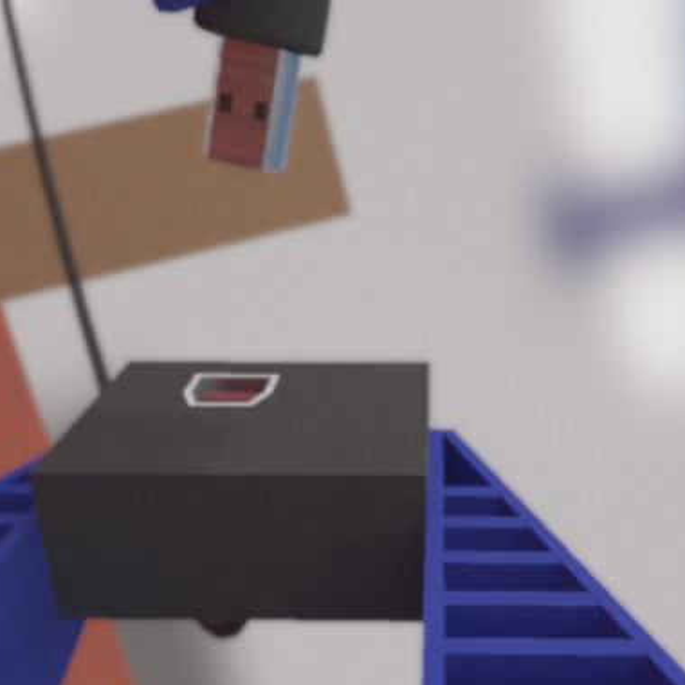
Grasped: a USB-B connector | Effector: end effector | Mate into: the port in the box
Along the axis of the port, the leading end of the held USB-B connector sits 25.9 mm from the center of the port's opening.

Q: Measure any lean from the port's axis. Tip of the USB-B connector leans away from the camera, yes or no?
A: No
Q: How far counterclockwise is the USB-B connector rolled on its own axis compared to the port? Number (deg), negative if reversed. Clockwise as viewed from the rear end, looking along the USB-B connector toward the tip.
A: 0
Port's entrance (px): (229,389)
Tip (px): (241,163)
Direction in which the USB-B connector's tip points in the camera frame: [-0.21, 0.92, 0.32]
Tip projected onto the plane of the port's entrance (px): (261,389)
